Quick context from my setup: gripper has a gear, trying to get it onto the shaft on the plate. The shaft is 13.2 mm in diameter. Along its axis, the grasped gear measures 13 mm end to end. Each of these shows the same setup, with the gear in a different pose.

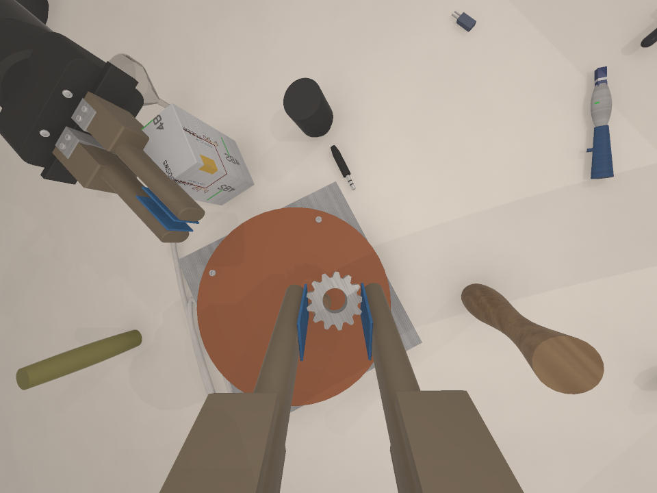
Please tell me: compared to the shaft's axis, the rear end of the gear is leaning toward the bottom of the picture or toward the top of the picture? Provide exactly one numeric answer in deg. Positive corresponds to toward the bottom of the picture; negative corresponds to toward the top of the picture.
0
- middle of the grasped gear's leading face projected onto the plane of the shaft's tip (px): (333, 298)

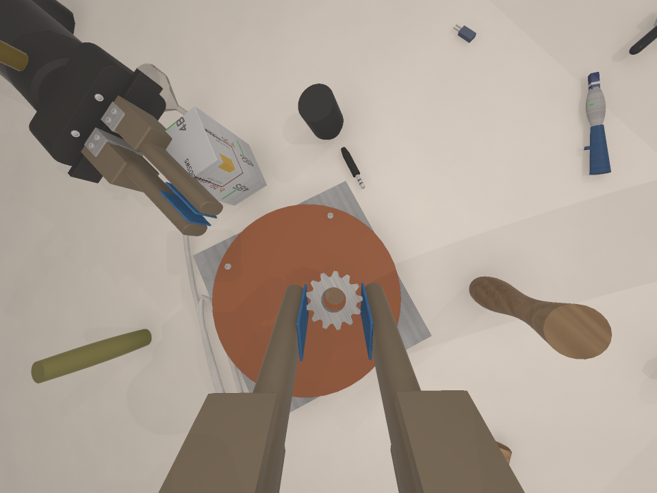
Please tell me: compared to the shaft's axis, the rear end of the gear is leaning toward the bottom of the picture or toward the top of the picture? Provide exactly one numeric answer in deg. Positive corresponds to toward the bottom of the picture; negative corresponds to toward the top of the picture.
0
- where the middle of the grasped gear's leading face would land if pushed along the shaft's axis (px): (334, 298)

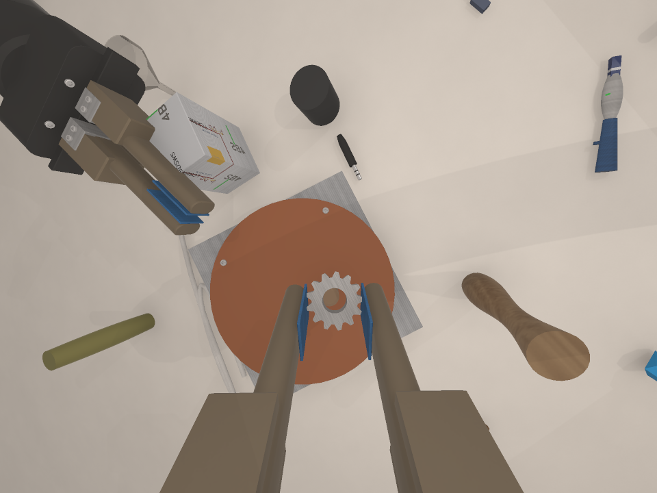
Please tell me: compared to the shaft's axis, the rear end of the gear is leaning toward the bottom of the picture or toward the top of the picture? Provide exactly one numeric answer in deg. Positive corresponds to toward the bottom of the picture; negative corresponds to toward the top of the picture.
-5
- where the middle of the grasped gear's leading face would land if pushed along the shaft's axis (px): (334, 295)

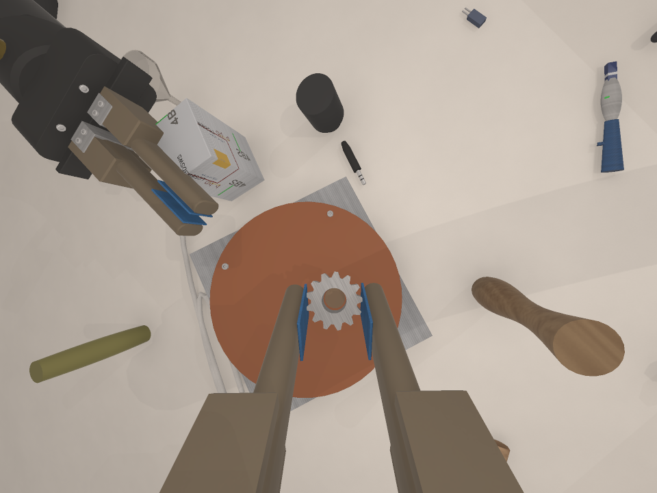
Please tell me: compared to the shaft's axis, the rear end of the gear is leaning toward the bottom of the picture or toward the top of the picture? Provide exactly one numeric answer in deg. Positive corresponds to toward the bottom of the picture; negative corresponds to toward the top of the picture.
0
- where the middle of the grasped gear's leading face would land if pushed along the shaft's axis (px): (334, 298)

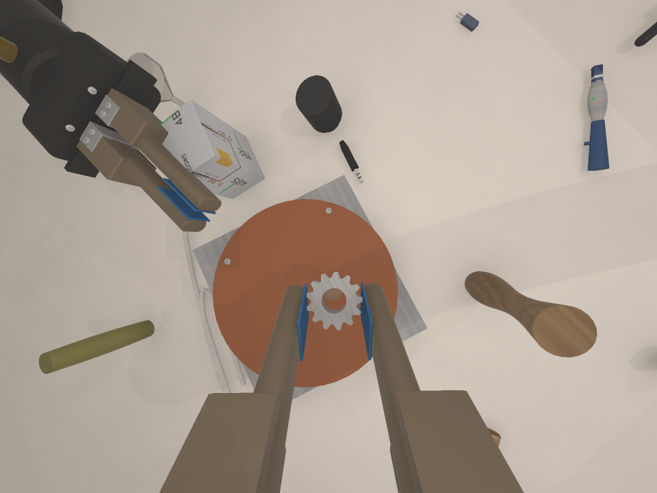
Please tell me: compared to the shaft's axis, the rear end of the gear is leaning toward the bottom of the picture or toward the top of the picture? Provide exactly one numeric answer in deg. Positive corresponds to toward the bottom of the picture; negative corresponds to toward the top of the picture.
0
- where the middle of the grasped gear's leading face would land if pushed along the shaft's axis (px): (334, 297)
